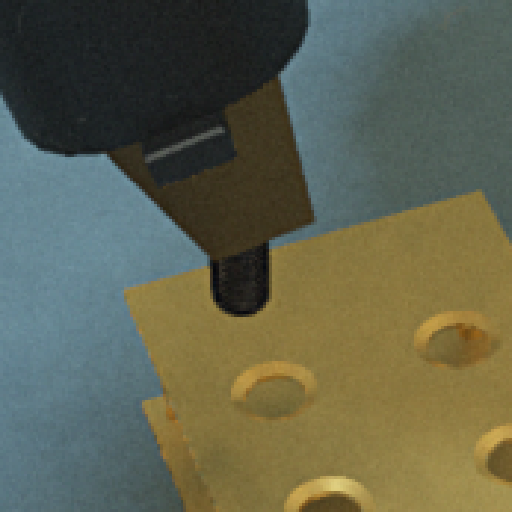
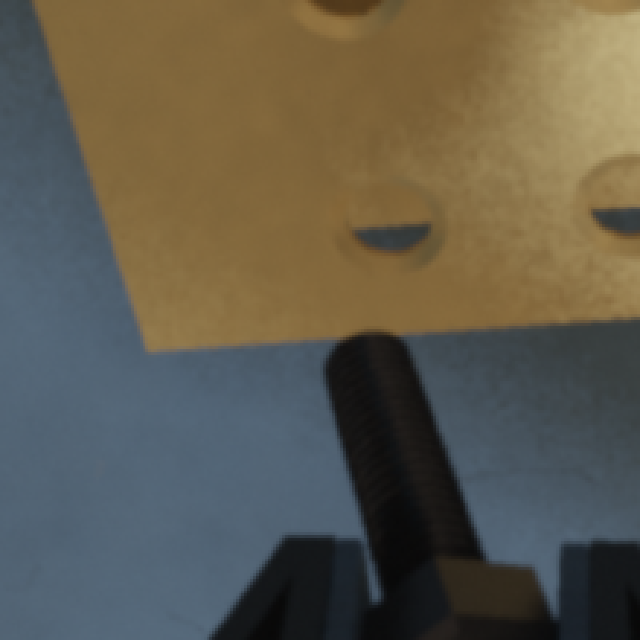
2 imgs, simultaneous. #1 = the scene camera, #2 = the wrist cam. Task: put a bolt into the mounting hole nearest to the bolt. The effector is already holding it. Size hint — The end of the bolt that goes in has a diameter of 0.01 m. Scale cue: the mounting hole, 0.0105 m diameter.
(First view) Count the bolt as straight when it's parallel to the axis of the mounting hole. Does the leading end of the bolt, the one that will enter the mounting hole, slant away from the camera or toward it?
away
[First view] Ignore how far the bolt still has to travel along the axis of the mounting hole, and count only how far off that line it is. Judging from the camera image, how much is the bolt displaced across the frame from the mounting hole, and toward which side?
3.2 mm toward the left
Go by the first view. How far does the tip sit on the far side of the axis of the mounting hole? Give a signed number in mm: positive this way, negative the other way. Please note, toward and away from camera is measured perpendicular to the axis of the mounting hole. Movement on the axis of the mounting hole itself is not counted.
-0.2
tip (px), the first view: x=241, y=292
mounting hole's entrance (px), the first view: x=274, y=391
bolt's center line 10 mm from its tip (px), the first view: x=239, y=259
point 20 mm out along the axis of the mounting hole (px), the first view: x=262, y=301
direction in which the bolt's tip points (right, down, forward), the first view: [0.03, 0.51, 0.86]
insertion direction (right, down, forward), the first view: [0.11, 0.73, 0.67]
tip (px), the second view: x=367, y=365
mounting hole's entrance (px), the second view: x=387, y=225
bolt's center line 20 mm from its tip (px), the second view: x=406, y=490
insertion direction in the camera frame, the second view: [0.03, -0.54, 0.84]
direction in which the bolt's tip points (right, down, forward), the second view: [-0.27, -0.50, 0.82]
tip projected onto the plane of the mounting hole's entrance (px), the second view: x=388, y=247
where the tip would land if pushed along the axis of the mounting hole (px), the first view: x=255, y=395
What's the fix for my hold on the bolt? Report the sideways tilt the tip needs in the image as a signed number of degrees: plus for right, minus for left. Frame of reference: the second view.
17°
